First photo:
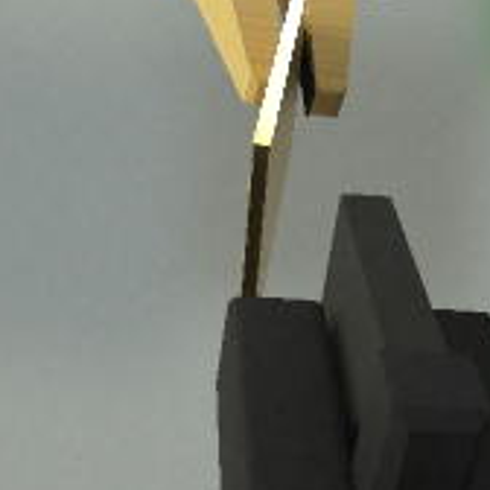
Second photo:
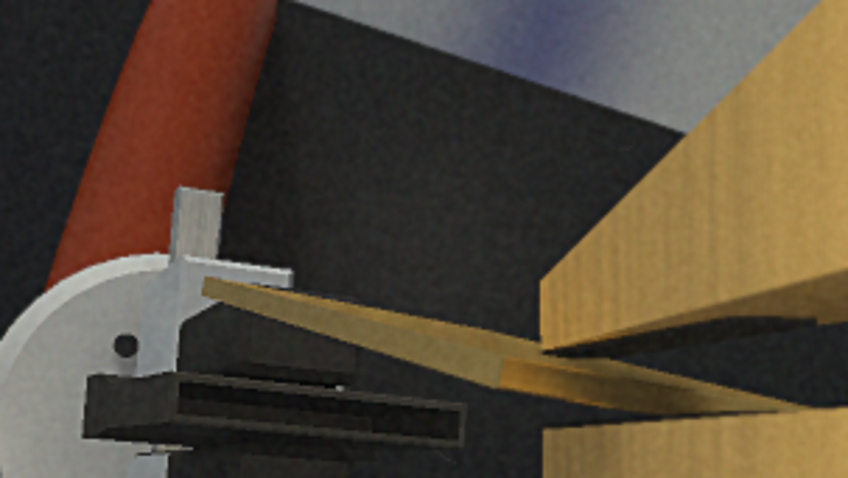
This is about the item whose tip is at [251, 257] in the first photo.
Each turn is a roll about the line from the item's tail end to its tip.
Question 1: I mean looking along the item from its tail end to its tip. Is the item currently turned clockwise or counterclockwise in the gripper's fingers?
Clockwise
